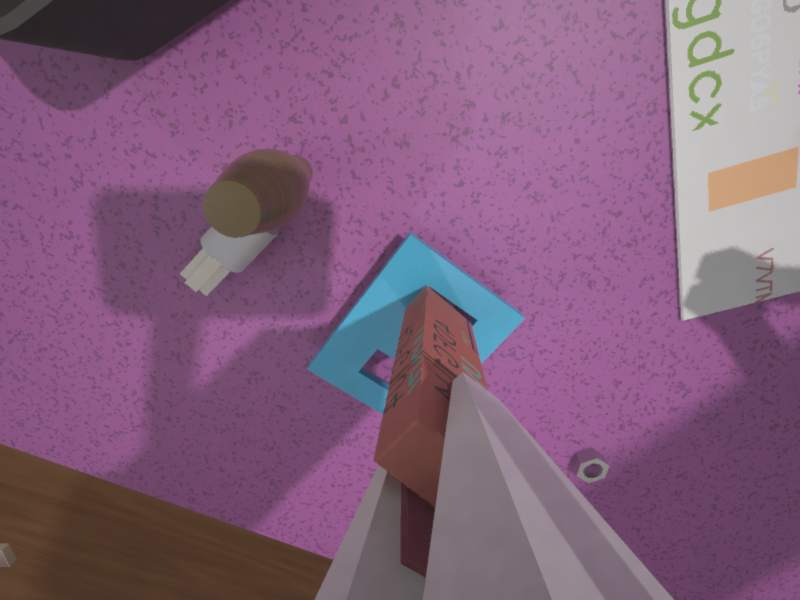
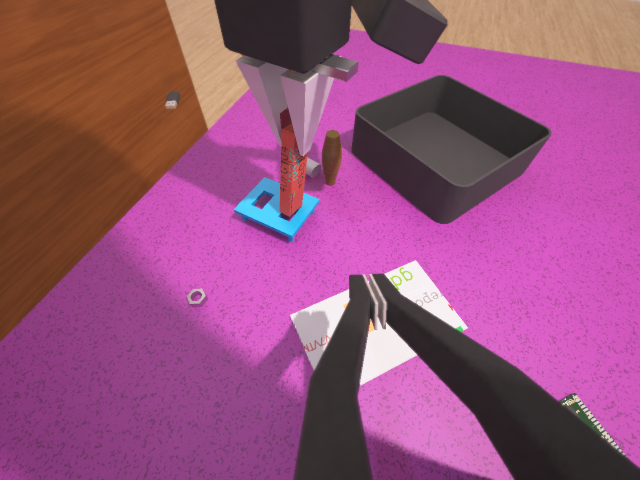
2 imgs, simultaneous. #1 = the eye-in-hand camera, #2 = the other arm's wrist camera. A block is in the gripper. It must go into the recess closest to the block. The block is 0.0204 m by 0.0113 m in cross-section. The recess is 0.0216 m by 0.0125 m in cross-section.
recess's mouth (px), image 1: [442, 316]
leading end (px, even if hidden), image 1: [438, 315]
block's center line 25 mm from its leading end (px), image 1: [438, 343]
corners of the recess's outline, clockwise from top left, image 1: [429, 286], [477, 320], [455, 345], [407, 313]
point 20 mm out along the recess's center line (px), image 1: [448, 345]
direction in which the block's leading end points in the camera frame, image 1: [0.08, -0.29, 0.95]
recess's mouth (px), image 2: [290, 211]
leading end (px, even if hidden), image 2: [291, 208]
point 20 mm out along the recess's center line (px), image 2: [288, 196]
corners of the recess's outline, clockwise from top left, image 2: [290, 201], [301, 206], [289, 221], [277, 216]
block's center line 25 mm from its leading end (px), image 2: [292, 187]
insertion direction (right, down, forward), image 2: [-0.01, 0.59, 0.81]
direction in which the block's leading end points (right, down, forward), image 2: [-0.12, 0.65, 0.75]
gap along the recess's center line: 2 mm
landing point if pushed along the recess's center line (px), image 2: [291, 209]
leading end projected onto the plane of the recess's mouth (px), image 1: [437, 313]

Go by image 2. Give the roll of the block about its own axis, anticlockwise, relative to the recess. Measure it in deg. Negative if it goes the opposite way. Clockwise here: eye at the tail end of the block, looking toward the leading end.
-3.6

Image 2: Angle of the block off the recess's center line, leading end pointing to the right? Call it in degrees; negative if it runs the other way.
-7.2

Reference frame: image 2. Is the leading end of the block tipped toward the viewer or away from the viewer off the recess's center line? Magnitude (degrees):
4.0° toward

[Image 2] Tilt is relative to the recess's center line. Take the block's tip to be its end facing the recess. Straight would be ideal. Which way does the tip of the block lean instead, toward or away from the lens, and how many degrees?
Toward the lens, 4.0°

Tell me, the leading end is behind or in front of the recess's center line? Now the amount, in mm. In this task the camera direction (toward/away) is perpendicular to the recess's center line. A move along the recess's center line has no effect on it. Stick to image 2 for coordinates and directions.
2 mm behind

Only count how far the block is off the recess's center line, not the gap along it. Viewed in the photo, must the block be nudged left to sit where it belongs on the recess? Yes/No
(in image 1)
No
